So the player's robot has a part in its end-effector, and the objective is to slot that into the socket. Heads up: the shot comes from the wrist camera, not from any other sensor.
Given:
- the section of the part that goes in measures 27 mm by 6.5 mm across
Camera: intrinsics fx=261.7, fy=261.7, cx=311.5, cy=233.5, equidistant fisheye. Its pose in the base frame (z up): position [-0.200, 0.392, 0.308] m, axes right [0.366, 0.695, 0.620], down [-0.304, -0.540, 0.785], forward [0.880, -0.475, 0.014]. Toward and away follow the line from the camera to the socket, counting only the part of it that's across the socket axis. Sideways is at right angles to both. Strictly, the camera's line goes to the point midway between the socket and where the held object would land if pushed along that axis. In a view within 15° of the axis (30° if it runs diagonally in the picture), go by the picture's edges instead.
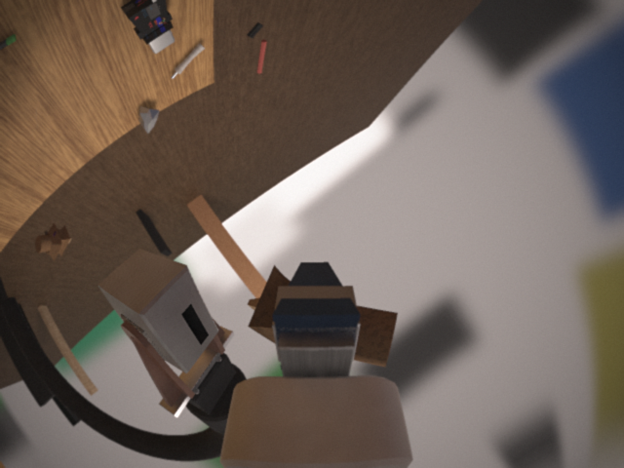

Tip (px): x=253, y=306
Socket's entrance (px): x=196, y=325
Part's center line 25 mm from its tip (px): x=290, y=317
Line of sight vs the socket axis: 51.2°
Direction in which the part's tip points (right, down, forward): [-0.92, -0.12, 0.38]
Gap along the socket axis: 20.8 mm
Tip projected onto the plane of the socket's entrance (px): x=226, y=297
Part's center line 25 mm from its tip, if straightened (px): x=291, y=317
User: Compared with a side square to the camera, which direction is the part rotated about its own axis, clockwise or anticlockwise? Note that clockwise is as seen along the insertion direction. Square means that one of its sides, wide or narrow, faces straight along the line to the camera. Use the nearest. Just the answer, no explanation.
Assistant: Clockwise
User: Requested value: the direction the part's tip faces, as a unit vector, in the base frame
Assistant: [0.03, -0.75, -0.66]
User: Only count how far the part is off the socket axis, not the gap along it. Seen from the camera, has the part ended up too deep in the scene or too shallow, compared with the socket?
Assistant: Too deep
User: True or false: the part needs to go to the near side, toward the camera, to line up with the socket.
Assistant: True
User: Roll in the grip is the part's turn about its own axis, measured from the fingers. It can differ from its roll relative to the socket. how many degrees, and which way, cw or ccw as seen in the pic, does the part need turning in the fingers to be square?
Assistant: 28.0° cw
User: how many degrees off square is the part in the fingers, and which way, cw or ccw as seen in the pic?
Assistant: 28.0° ccw
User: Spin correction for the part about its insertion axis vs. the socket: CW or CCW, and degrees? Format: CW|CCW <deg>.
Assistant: CW 21.5
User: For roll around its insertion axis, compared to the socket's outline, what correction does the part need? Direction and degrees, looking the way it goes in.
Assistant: Clockwise 21.5°
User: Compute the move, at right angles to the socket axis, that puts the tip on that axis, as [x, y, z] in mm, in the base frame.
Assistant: [-29.6, -1.7, 1.8]
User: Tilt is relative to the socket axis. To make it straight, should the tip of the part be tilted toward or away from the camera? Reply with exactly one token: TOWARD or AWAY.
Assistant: TOWARD
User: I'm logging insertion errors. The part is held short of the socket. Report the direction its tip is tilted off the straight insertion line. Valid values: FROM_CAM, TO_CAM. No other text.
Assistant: FROM_CAM
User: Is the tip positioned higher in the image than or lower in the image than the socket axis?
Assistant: Higher
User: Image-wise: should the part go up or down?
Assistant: Down
